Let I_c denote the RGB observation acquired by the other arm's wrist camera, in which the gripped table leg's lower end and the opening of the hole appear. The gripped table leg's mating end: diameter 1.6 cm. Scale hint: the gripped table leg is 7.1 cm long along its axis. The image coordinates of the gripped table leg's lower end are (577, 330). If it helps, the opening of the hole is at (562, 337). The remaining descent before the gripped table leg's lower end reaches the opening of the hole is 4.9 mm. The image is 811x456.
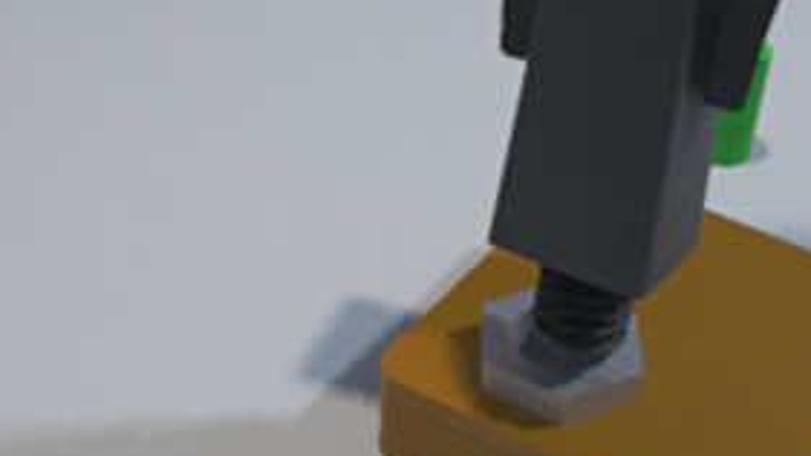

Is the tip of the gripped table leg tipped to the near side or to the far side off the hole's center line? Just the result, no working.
near side
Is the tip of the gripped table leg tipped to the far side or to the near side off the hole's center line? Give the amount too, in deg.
near side, 9°
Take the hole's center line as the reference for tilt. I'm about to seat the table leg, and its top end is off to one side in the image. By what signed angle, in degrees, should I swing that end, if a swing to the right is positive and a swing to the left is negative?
-2°
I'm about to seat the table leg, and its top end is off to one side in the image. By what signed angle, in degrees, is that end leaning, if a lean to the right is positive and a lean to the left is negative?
2°
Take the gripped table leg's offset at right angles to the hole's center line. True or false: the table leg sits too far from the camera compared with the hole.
False
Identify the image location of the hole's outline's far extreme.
(567, 305)
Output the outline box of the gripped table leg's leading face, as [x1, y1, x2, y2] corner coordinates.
[533, 308, 621, 355]
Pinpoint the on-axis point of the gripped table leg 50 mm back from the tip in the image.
(635, 31)
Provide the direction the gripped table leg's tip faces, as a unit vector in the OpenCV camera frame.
[-0.09, 0.80, 0.59]
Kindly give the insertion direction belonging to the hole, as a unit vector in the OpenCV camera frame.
[-0.03, 0.71, 0.71]
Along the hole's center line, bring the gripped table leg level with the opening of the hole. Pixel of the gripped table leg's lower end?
(573, 354)
